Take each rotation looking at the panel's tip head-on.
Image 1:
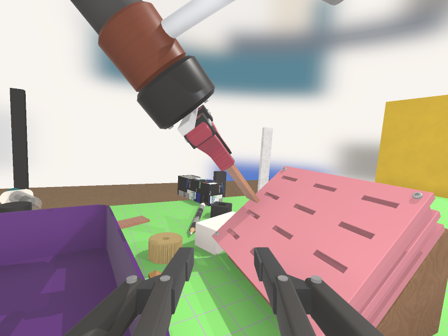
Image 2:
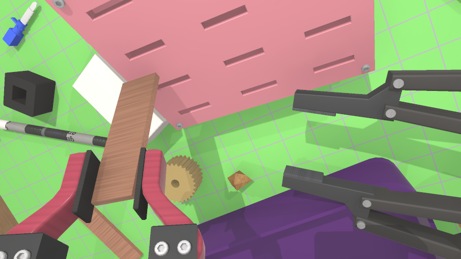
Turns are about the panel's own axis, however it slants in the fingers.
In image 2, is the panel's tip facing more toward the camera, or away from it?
Away

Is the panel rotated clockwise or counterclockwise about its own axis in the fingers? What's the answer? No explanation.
Clockwise
